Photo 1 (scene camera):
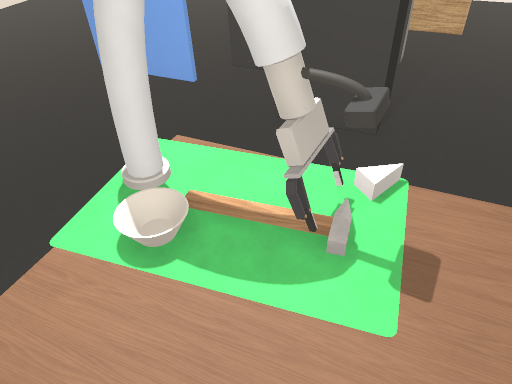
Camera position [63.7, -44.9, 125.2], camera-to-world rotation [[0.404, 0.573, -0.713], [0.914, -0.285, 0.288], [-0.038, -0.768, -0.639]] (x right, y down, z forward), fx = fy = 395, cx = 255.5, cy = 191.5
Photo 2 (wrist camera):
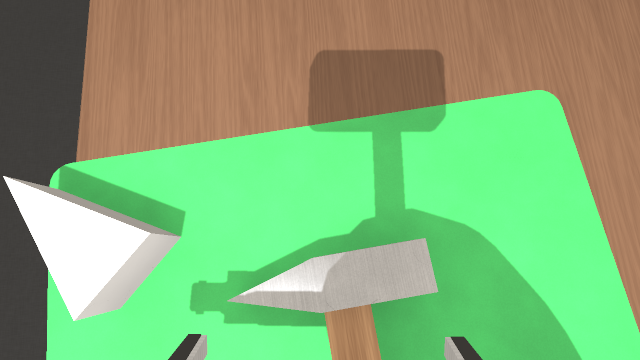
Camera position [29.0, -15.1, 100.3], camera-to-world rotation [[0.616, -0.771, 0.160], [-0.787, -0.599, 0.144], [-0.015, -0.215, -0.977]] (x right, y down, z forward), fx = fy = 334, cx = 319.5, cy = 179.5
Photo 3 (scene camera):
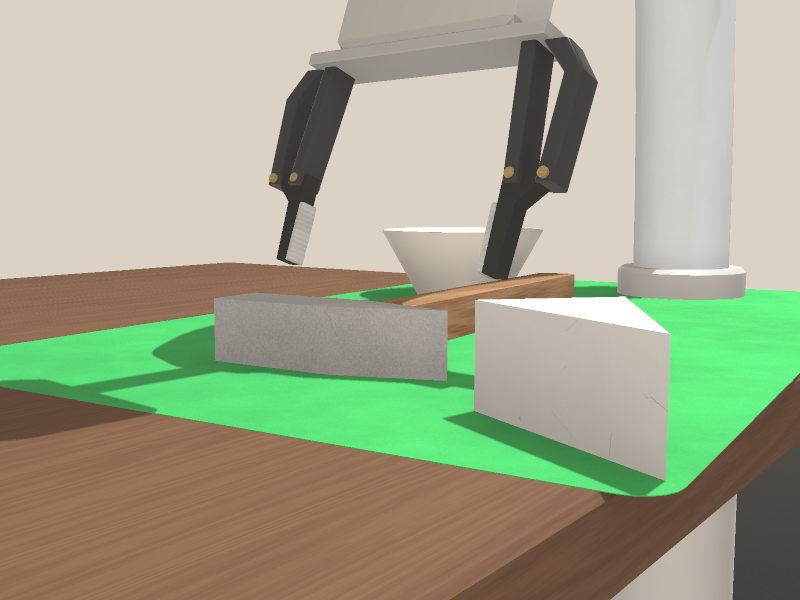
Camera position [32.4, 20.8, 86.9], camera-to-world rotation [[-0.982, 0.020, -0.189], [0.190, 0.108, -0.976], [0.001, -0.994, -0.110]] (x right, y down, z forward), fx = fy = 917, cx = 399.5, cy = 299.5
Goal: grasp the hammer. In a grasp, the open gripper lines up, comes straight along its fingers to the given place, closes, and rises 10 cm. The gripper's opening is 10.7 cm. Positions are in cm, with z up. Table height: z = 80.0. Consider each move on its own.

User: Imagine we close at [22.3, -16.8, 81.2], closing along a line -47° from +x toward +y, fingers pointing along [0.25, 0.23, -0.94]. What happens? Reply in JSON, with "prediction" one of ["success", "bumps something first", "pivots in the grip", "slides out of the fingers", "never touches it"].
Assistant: {"prediction": "bumps something first"}

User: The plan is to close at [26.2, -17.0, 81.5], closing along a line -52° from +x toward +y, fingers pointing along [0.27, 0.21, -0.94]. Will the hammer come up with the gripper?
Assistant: Yes.

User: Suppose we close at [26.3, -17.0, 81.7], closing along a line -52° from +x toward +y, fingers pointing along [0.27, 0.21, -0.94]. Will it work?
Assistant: Yes.

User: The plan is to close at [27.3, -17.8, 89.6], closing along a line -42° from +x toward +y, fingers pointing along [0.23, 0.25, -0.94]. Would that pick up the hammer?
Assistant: No.

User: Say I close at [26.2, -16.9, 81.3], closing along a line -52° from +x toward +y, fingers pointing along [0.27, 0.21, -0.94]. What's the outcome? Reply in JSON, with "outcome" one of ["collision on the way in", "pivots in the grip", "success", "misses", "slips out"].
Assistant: {"outcome": "success"}

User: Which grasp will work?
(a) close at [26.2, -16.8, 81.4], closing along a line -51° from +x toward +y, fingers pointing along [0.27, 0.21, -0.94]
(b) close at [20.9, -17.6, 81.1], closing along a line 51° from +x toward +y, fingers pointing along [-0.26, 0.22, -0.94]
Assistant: (a)
